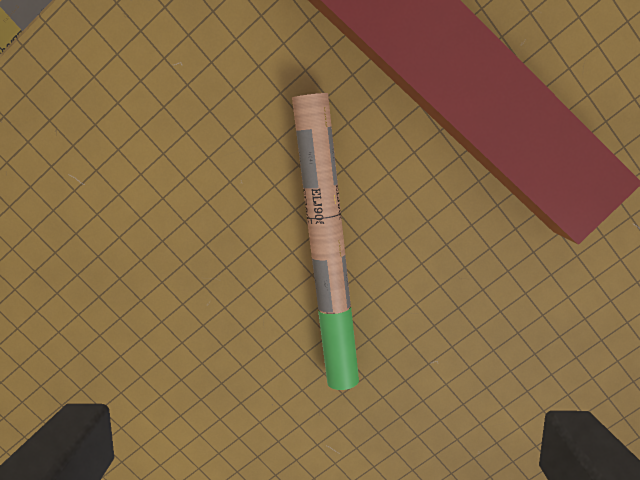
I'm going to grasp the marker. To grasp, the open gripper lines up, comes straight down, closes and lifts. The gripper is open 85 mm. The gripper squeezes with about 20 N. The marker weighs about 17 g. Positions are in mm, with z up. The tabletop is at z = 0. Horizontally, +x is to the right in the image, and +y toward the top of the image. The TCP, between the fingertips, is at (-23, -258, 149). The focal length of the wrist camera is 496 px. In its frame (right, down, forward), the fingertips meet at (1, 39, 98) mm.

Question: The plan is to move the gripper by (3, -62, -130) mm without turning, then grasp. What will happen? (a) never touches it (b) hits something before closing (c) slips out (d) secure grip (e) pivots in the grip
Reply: a

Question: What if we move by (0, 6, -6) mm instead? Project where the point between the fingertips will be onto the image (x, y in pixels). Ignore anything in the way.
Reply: (325, 392)

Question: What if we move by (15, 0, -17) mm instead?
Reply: (392, 392)

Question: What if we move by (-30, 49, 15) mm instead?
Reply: (118, 200)

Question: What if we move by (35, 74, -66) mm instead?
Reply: (447, 73)
